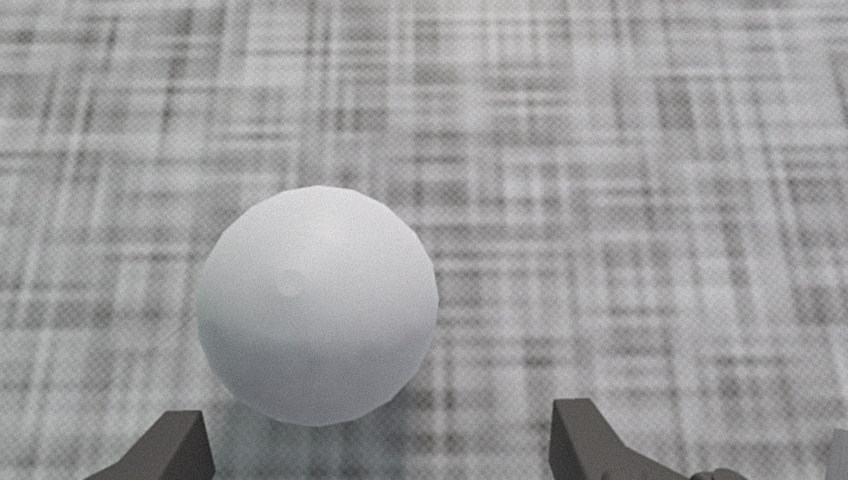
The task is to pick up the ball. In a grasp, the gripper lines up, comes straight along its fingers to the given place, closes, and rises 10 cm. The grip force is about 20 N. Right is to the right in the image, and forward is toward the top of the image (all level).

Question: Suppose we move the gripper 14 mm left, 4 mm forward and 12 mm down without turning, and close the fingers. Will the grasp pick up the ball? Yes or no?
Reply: No
